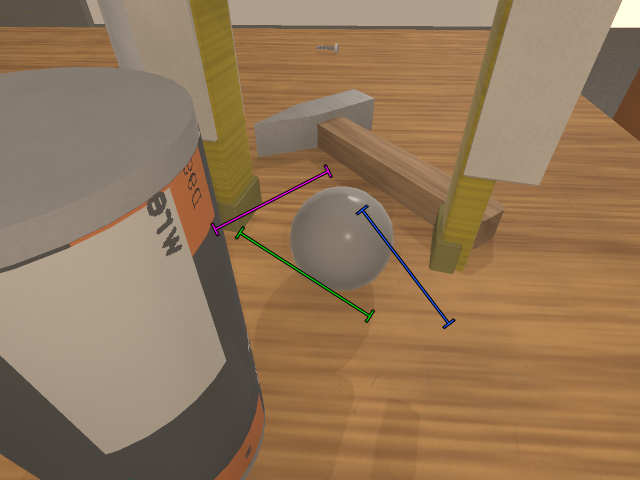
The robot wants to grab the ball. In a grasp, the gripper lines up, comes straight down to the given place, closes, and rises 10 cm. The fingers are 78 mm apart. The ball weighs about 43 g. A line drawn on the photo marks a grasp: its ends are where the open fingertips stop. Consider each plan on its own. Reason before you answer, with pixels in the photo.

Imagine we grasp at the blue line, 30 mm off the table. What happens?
Open fingertips: [362, 209] and [448, 323]
Way in: a finger hits the ball at [343, 187].
Answer: A finger hits the ball on the way in.

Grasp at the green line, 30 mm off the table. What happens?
Open fingertips: [239, 232] and [369, 316]
Way in: clear.
The fingers overlap it by 7 mm from their tips.
They meet a corner or a slope.
That's too steep for friction to hold.
Answer: It slips out as the fingers close.
